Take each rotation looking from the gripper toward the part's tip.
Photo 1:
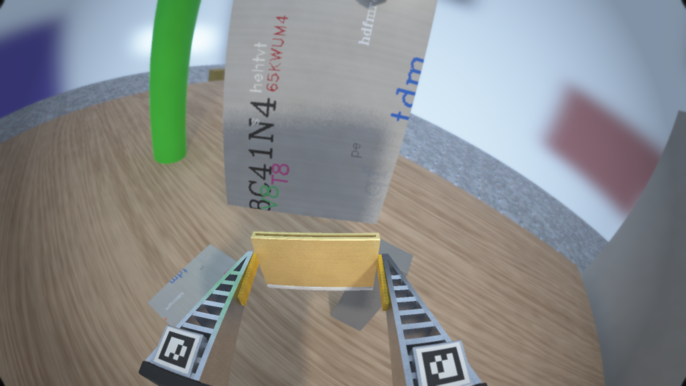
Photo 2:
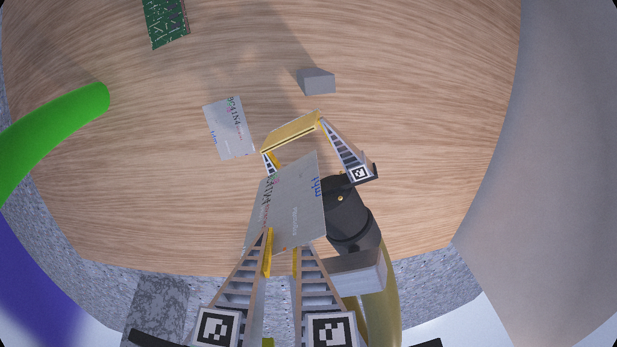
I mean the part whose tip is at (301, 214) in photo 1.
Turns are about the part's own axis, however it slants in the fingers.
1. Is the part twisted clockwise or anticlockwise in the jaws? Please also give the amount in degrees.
31° anticlockwise

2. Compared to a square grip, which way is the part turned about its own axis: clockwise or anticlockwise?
Anticlockwise

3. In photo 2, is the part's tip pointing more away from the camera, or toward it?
Away
